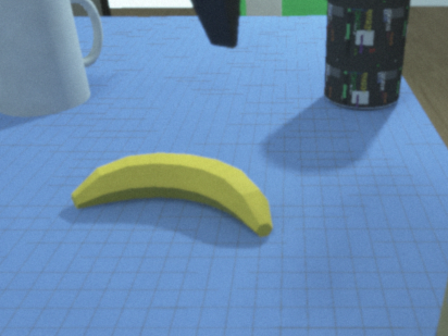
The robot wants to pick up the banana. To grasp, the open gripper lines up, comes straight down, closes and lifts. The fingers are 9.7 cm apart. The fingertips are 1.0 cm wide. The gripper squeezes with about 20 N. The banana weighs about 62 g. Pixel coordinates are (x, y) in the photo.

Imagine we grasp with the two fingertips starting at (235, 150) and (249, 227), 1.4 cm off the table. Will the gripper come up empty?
Yes
